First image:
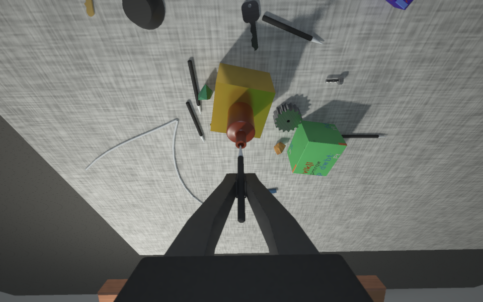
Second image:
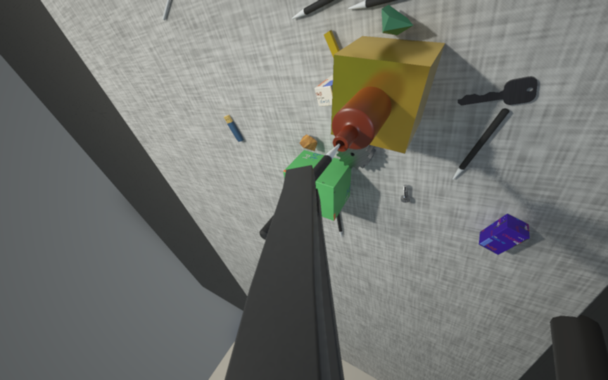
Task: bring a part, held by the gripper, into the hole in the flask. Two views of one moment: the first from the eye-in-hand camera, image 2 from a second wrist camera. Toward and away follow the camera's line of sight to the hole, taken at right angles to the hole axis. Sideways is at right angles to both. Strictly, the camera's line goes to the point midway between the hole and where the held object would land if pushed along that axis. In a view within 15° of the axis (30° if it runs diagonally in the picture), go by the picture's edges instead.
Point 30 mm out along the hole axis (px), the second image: [320, 168]
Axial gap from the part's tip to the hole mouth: 1.6 mm
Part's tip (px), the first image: [240, 146]
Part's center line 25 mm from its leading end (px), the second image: [322, 164]
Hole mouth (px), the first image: [241, 145]
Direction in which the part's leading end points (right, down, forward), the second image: [0.50, -0.62, 0.61]
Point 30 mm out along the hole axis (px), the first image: [241, 165]
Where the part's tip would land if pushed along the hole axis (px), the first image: [240, 145]
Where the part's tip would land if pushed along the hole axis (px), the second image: [340, 143]
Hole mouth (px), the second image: [340, 144]
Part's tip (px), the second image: [339, 144]
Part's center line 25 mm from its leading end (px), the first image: [240, 162]
